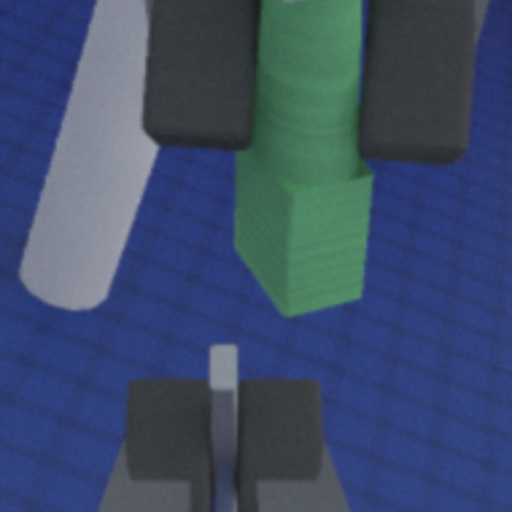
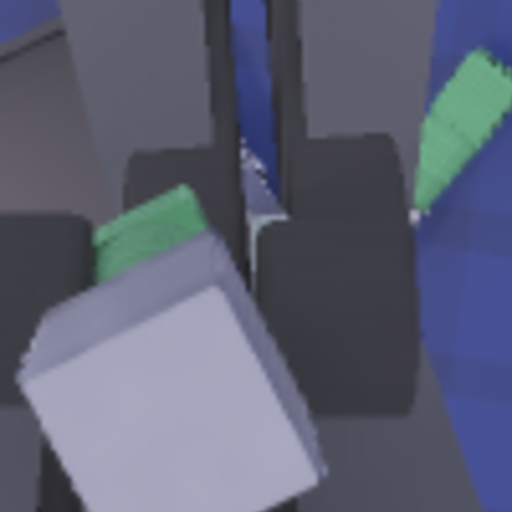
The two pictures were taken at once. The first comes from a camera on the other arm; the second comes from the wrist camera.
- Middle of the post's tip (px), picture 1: [224, 366]
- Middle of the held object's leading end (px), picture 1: [296, 272]
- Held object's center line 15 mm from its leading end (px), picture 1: [304, 137]
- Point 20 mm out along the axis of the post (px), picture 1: [224, 203]
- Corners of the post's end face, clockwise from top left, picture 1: [210, 345], [237, 345], [237, 389], [210, 389]
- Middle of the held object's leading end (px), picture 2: [175, 294]
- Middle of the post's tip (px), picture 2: [273, 264]
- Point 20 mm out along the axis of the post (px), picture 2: [288, 293]
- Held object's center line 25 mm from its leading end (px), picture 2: [173, 343]
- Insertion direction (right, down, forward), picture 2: [-0.03, -0.09, 1.00]
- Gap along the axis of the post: 11.7 mm
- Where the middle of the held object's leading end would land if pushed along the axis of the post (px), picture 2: [173, 277]
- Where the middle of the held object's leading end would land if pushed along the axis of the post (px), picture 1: [292, 364]

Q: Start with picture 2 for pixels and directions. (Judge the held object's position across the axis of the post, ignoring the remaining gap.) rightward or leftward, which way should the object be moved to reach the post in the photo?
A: rightward

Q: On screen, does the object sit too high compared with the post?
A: No

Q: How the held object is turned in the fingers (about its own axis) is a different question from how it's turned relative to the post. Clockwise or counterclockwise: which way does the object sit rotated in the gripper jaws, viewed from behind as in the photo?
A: Counterclockwise

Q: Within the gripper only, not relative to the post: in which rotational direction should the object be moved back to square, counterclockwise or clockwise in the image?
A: Clockwise

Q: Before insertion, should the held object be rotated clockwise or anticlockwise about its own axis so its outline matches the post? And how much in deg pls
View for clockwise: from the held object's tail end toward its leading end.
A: Clockwise, 23°

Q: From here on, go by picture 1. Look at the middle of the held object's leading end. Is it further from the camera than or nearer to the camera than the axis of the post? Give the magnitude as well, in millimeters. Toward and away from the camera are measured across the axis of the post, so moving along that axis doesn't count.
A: Further, 0.6 mm
